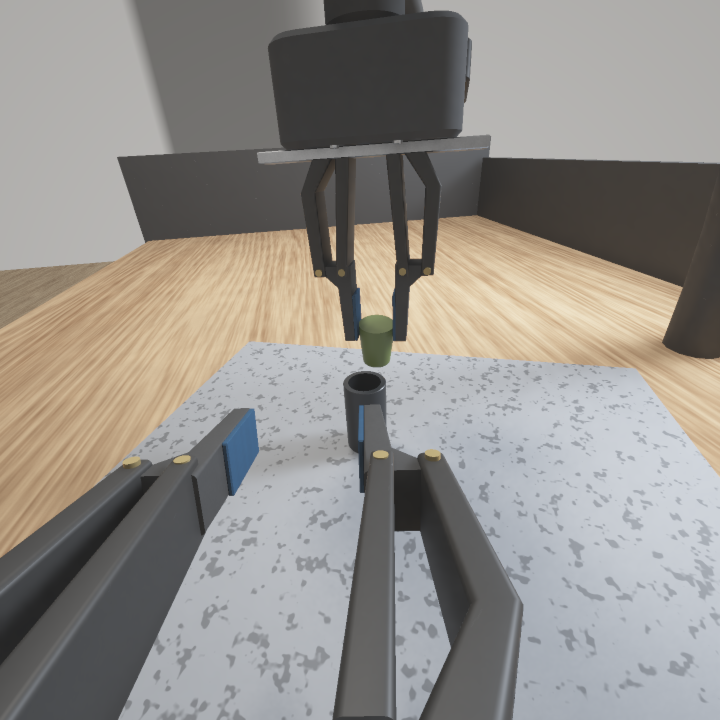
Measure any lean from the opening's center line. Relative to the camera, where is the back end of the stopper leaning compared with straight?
Toward the camera
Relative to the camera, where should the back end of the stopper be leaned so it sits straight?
Away from the camera
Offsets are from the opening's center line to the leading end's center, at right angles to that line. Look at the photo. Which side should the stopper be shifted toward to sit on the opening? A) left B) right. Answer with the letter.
A
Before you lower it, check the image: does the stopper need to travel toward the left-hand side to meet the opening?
Yes
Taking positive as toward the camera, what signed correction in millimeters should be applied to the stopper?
+11 mm
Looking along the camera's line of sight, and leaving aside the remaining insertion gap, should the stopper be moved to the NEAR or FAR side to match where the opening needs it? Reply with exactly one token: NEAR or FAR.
NEAR
